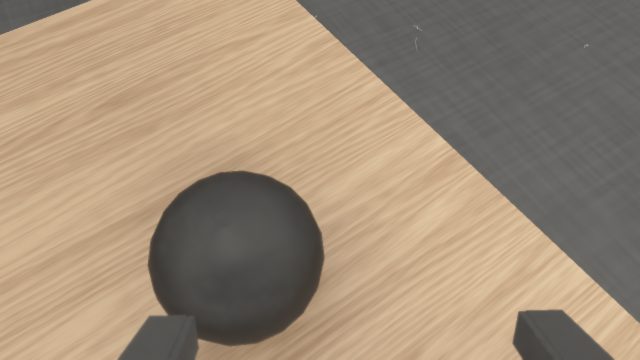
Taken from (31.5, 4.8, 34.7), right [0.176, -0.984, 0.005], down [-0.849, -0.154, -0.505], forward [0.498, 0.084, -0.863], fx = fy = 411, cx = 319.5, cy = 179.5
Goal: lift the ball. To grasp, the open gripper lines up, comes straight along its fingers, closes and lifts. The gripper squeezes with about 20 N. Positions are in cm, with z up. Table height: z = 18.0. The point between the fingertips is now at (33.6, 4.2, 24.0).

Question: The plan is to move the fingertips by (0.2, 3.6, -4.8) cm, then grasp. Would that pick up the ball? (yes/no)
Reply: no

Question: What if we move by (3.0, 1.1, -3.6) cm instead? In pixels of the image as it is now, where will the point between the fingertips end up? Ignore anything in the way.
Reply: (330, 257)

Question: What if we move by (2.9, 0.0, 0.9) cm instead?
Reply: (373, 209)

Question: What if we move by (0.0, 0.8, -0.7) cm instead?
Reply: (323, 328)
